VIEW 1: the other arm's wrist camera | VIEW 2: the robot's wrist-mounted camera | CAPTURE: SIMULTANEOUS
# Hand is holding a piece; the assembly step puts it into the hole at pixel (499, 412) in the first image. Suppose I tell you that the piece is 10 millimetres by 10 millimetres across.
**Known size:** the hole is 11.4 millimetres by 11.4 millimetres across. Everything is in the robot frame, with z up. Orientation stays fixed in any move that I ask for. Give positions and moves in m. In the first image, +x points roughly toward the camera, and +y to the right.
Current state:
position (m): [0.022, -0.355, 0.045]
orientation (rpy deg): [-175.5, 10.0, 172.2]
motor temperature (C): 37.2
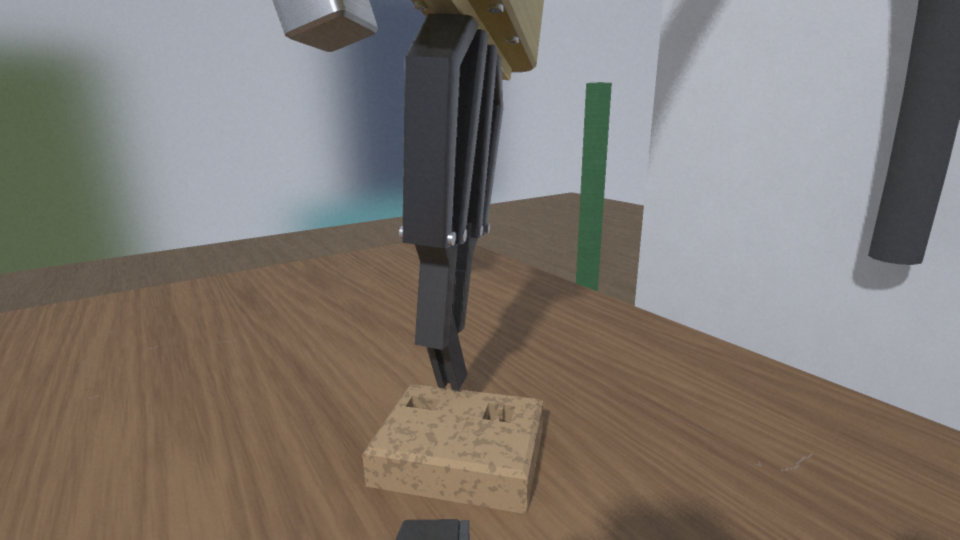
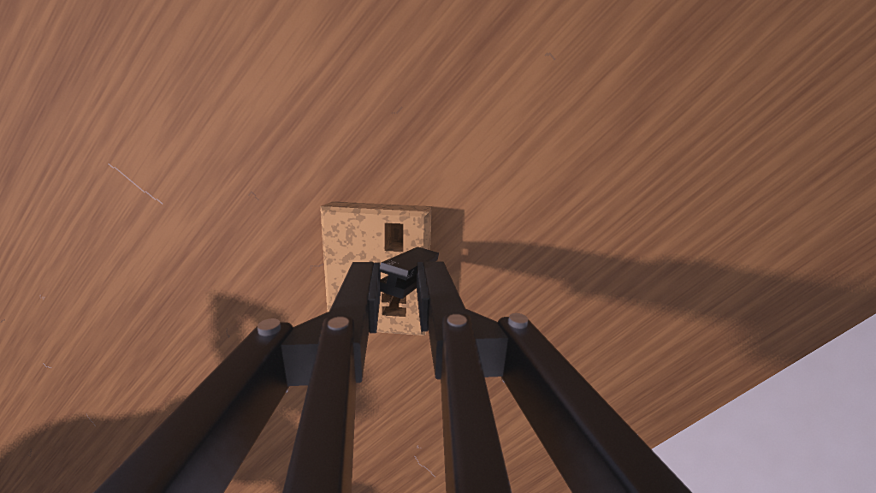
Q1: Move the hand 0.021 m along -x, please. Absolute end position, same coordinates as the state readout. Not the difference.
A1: [0.001, -0.355, 0.045]

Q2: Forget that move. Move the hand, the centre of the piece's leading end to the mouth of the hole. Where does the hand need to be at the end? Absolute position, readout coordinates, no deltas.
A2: [0.040, -0.334, 0.042]
